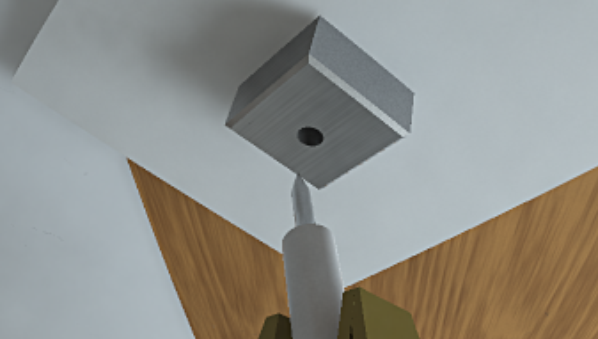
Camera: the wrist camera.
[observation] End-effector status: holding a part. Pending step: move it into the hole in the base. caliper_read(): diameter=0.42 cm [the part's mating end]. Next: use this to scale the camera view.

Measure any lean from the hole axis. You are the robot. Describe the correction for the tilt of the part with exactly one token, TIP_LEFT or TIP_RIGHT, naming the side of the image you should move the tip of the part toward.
TIP_RIGHT

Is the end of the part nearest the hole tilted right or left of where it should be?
left

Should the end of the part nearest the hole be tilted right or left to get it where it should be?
right

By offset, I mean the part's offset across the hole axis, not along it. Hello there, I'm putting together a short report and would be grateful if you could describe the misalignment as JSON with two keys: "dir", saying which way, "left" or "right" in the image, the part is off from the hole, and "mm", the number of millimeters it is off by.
{"dir": "left", "mm": 0.7}

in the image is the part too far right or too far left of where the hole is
too far left

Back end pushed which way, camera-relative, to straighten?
Away from the camera.

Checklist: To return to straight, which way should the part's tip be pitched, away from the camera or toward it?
The tip should be pitched 12° toward the camera.
